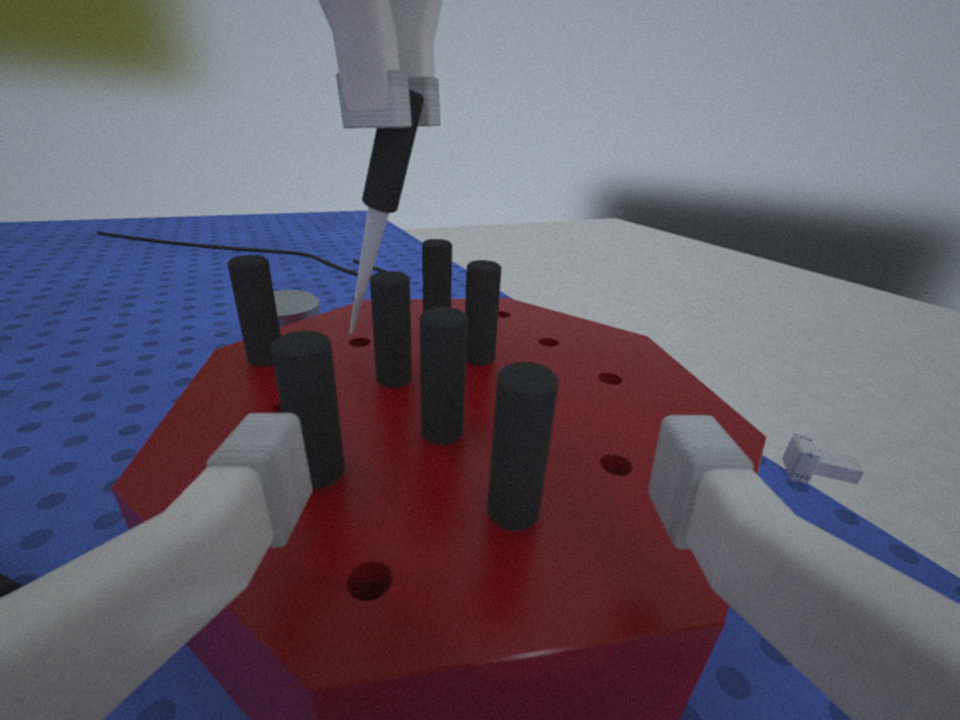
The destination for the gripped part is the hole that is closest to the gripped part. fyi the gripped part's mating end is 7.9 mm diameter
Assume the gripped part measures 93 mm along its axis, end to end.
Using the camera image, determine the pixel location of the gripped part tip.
[351, 332]

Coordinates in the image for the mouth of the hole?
[359, 342]

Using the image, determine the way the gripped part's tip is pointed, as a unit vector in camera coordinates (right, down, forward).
[-0.32, 0.85, 0.43]

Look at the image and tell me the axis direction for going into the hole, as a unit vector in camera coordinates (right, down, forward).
[-0.05, 0.89, 0.46]

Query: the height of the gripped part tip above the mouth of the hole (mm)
5.7 mm

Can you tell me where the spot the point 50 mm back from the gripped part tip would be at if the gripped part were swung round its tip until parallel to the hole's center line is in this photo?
[340, 209]

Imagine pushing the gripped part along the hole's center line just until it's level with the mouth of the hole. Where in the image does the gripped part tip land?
[352, 345]

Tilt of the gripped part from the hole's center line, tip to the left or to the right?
left

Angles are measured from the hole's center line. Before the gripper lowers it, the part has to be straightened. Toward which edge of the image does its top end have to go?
Left
